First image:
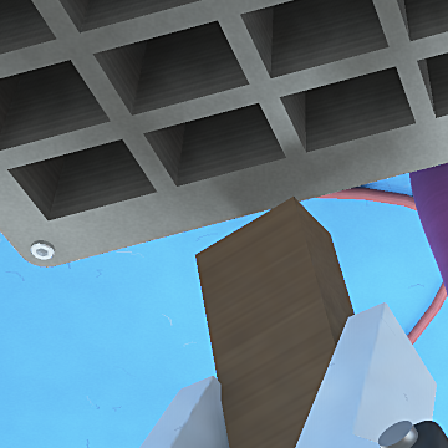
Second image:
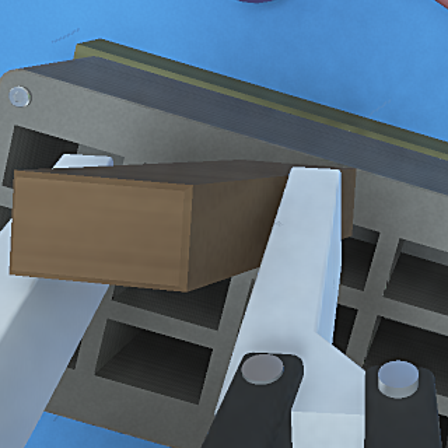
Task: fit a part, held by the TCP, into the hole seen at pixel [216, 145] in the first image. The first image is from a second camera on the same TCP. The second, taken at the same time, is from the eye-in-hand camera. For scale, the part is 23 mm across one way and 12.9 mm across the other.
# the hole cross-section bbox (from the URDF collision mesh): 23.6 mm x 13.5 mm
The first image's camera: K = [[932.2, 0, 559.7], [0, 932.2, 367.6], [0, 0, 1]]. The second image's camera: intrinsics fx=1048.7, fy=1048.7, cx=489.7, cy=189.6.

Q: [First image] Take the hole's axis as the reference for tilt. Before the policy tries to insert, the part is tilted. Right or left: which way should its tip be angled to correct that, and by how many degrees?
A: Right, 10 degrees

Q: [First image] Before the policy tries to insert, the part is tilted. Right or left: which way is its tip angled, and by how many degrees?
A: Left, 10 degrees

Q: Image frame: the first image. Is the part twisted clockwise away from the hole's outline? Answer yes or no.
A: No

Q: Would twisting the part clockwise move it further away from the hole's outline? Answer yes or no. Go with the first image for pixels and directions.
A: No

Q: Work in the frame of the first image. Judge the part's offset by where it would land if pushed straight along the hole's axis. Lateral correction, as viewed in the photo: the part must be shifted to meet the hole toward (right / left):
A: Left

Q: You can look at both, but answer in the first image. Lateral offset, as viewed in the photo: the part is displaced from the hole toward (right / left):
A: Right

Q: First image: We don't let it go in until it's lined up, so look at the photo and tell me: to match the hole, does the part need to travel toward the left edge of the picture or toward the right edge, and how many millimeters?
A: Toward the left edge, 10.1 mm

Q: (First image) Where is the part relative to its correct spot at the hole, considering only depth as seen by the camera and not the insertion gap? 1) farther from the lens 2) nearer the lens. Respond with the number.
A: 1

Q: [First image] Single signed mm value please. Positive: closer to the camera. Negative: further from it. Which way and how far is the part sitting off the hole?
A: -9.6

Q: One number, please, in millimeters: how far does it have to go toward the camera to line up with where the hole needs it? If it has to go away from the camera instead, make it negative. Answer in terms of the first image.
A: +9.6 mm
